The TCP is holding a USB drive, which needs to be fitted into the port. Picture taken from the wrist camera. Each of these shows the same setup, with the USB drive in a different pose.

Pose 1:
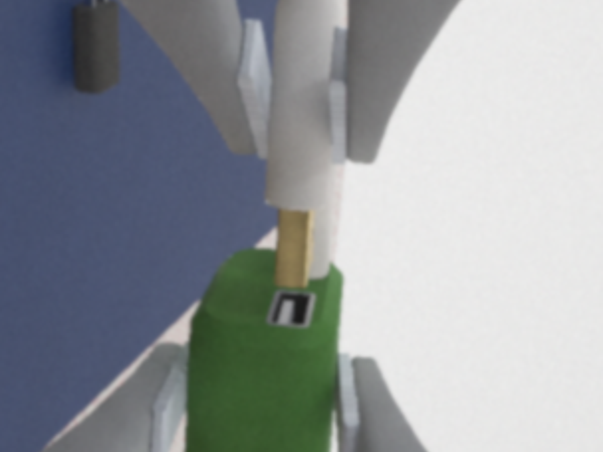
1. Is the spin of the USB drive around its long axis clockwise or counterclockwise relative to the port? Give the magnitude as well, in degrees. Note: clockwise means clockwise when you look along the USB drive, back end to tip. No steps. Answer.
0°

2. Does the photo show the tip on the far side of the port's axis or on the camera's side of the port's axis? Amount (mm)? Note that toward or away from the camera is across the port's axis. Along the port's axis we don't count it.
0 mm

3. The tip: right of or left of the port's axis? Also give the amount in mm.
0 mm
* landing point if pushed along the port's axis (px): (291, 308)
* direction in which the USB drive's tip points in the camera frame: [-0.06, 0.98, 0.17]

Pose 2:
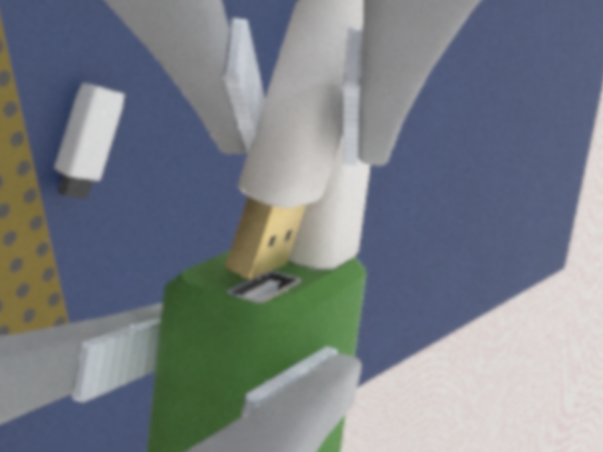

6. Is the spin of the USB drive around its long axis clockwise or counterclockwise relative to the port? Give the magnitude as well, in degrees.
0°

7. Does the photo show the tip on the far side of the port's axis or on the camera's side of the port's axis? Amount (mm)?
1 mm to the far side

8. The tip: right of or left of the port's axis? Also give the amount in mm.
2 mm left
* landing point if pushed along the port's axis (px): (254, 282)
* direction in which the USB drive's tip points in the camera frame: [-0.31, 0.93, 0.18]
